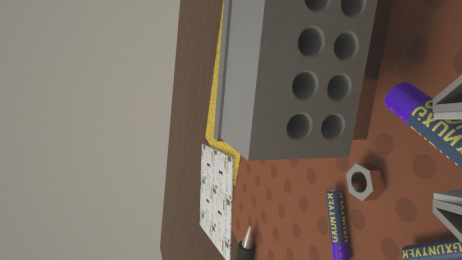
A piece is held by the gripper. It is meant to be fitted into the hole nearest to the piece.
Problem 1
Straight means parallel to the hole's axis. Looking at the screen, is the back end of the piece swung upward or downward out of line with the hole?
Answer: downward

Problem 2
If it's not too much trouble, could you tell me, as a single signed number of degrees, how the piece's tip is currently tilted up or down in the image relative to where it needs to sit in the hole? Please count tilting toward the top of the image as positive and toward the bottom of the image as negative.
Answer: +22°

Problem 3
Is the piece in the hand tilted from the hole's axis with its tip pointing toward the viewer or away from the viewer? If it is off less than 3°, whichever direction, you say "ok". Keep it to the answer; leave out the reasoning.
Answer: ok

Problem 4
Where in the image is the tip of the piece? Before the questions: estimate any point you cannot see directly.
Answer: [397, 95]

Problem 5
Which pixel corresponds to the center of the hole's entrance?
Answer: [339, 88]

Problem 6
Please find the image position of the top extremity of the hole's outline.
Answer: [342, 75]

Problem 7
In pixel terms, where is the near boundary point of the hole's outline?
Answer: [329, 86]

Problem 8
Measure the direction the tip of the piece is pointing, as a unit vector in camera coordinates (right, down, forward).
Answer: [-0.25, -0.58, 0.77]

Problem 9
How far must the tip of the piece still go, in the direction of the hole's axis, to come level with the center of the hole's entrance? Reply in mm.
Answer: 29.4 mm

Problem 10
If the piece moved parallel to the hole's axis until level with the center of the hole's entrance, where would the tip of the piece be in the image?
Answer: [339, 85]

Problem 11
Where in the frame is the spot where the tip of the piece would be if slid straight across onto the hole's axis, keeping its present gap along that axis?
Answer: [397, 98]

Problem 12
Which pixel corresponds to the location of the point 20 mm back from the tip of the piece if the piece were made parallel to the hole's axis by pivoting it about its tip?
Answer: [457, 105]
